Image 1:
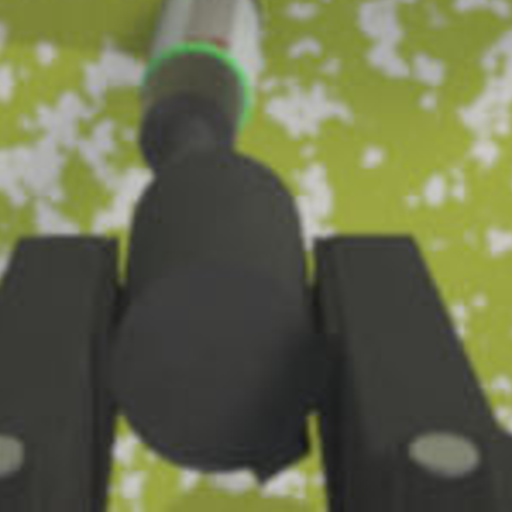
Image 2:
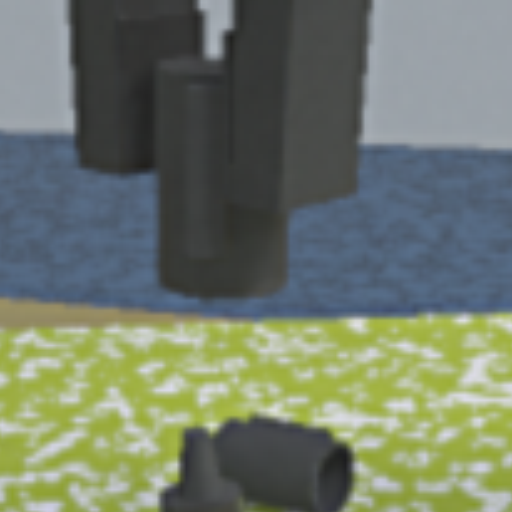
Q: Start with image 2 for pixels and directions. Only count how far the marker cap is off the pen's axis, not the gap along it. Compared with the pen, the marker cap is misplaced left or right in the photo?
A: Right

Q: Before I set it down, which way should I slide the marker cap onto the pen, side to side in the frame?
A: Left

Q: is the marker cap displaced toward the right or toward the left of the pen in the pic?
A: toward the right

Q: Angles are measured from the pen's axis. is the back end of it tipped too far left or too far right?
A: right

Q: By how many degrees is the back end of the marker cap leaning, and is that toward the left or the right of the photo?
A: 4°, toward the right.

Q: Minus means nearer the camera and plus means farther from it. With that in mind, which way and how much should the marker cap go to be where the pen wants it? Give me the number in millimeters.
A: +2.4 mm
